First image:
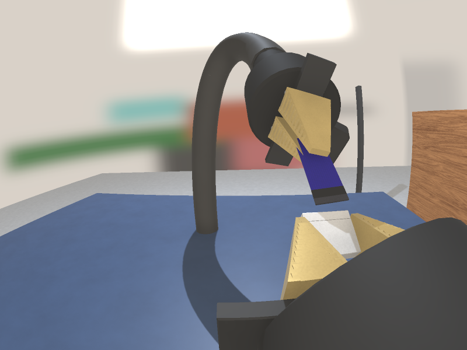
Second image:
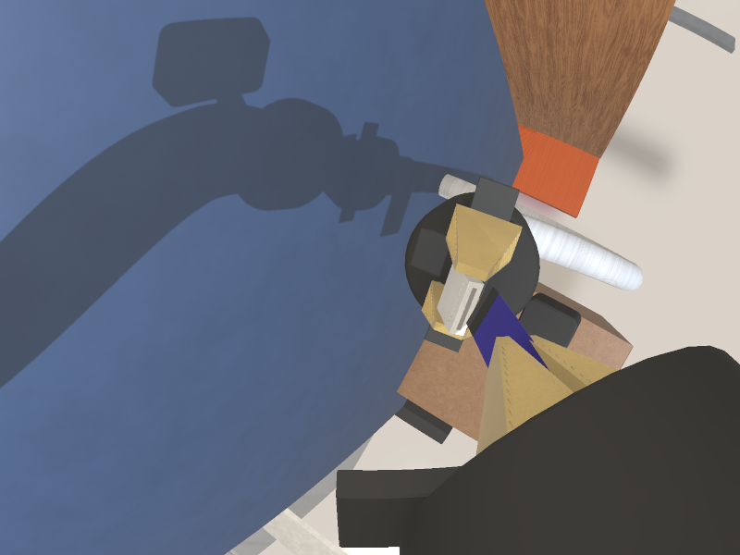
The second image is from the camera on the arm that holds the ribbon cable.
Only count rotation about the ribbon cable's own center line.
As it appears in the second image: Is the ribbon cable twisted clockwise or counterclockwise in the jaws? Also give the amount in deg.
20.5° clockwise

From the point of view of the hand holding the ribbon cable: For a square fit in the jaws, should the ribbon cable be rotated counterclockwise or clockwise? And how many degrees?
20.5° counterclockwise

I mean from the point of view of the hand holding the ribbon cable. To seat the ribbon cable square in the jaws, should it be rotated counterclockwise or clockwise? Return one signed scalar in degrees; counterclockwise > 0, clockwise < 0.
20.5
